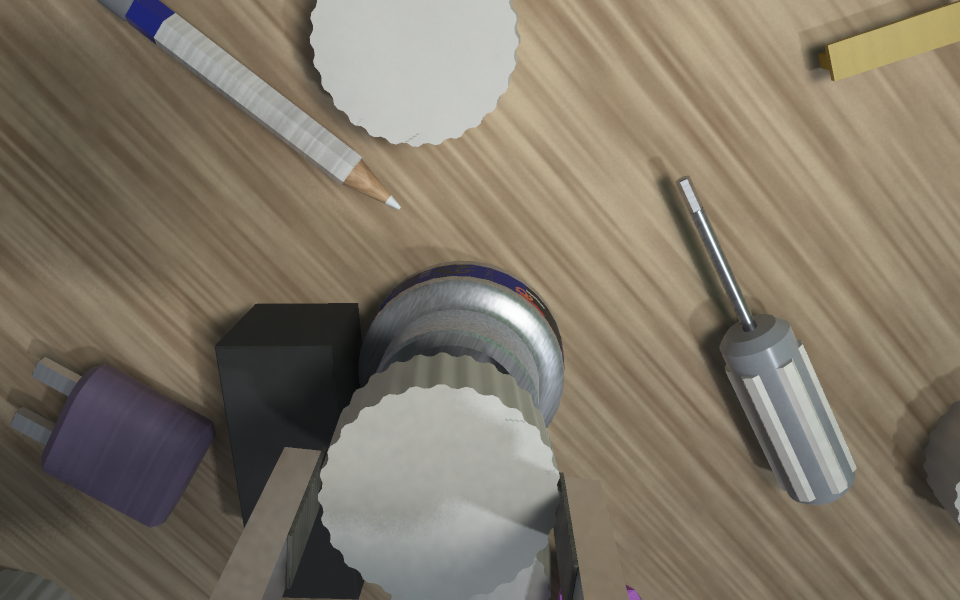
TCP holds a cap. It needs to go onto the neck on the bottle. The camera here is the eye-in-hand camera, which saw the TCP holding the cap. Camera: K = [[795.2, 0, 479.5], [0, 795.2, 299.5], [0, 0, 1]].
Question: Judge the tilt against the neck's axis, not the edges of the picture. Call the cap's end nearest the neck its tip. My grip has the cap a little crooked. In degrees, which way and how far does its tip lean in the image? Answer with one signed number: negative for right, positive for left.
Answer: 5°
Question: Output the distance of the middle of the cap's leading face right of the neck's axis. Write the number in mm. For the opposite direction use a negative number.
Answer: -0.2
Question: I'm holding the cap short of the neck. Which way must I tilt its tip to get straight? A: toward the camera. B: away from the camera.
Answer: A
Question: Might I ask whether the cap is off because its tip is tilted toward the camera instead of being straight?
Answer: No
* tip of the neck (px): (453, 410)
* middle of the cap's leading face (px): (441, 456)
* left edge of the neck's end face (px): (372, 392)
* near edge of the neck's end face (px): (469, 336)
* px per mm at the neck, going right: 3.6
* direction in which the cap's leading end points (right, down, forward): [-0.03, -0.26, 0.97]
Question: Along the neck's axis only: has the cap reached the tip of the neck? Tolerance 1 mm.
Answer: no
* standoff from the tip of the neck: 24.4 mm
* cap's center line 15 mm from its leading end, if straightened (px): (434, 490)
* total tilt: 8 degrees
